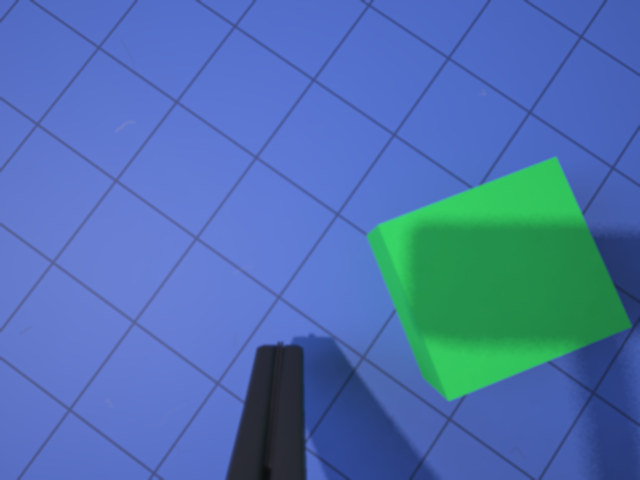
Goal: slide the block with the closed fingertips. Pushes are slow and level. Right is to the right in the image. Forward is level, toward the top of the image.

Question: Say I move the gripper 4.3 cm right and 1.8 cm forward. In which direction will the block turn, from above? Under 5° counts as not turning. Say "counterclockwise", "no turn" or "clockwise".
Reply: no turn
